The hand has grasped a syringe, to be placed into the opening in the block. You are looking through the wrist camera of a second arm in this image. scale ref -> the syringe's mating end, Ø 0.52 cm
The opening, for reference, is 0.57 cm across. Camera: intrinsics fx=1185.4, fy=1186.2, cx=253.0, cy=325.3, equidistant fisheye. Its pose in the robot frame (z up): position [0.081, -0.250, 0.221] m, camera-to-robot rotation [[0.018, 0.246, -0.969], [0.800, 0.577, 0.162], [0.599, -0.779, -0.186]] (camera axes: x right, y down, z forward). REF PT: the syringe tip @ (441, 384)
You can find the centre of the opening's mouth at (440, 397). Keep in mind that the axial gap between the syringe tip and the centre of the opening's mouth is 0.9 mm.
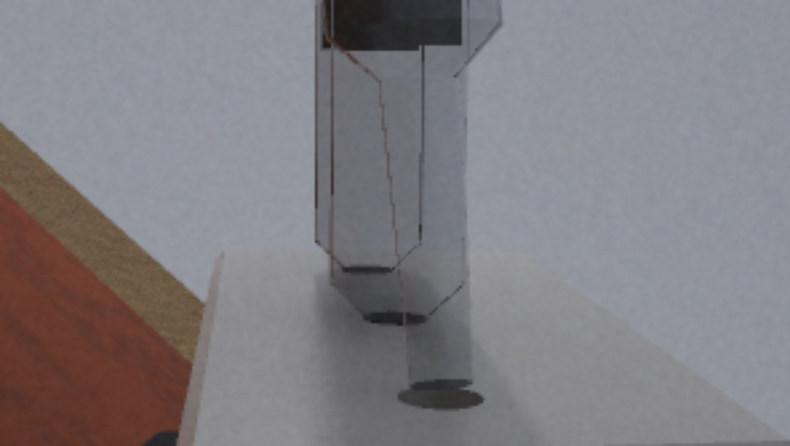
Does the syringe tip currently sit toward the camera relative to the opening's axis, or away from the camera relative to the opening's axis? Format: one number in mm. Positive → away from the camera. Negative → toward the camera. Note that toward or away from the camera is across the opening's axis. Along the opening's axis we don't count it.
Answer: 0
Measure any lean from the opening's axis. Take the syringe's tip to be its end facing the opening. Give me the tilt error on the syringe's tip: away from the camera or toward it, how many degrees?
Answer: Toward the camera, 5°
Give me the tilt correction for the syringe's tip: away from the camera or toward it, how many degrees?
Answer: Away from the camera, 5°
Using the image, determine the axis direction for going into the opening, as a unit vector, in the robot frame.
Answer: [0.04, 0.60, -0.80]
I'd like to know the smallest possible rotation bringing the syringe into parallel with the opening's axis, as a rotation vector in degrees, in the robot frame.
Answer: [-5, 5, 3]
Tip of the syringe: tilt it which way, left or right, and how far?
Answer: 6° to the left
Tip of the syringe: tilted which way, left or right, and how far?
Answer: 6° to the right
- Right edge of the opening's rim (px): (484, 399)
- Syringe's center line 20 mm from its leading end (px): (418, 74)
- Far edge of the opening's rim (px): (441, 386)
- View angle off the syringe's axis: 80°
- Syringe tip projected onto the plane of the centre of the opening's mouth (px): (440, 398)
